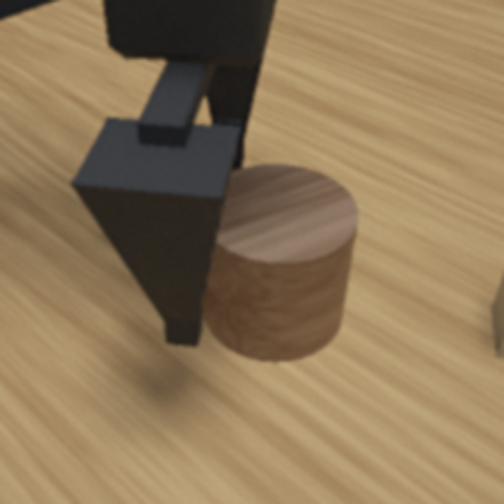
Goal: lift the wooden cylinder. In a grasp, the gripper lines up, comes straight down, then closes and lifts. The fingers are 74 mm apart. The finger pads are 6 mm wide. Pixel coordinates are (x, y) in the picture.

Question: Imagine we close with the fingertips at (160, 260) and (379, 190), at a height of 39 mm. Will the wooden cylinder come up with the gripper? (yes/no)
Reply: yes
